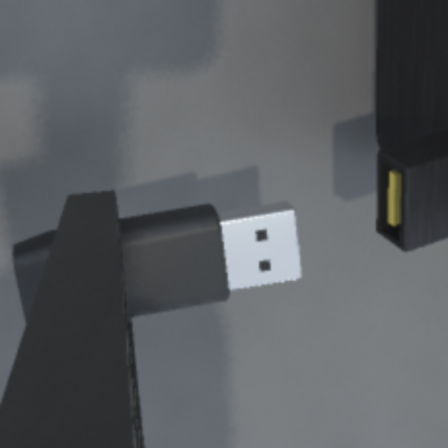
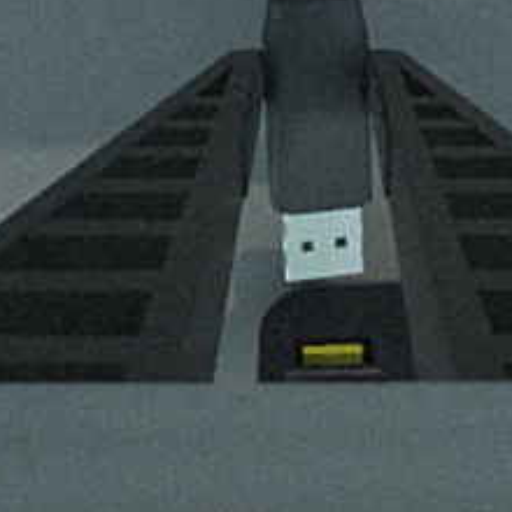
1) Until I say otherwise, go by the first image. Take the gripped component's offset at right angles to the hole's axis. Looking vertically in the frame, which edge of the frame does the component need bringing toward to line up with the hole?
The top edge
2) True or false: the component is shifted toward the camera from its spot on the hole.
False
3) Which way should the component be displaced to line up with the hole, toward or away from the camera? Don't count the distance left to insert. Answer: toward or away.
toward
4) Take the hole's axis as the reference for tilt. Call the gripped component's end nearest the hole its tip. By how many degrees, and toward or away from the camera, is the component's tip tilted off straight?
14 degrees, toward the camera.
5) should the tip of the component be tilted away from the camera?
yes
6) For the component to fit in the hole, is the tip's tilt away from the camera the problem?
No
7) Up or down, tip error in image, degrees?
Down 8°
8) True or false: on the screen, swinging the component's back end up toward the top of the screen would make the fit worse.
True
